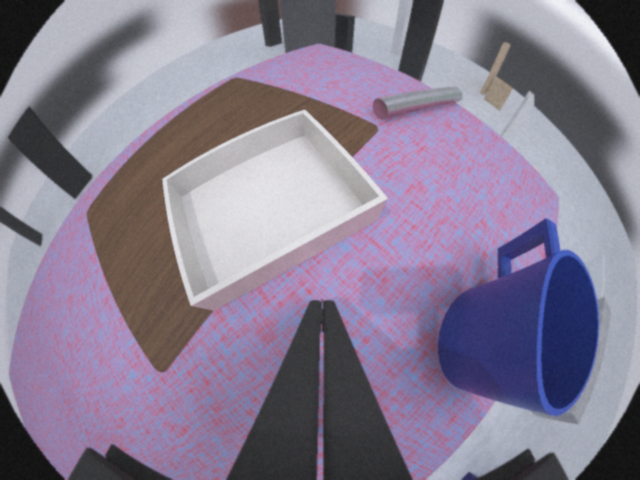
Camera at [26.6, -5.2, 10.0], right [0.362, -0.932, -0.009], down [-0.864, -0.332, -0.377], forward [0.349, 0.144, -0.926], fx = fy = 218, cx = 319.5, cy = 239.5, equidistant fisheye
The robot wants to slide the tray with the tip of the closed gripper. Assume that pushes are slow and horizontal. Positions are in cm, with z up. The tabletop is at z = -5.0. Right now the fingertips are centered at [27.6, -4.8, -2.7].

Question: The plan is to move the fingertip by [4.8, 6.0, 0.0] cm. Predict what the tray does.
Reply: It slides along with almost no turn.

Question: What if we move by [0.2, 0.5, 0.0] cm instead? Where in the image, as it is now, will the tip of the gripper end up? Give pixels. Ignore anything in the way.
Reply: [315, 298]

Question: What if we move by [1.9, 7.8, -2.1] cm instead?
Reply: [236, 243]

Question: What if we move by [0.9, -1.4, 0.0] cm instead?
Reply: [349, 298]

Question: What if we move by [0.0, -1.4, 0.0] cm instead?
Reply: [344, 312]

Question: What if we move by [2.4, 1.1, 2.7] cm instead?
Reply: [319, 245]
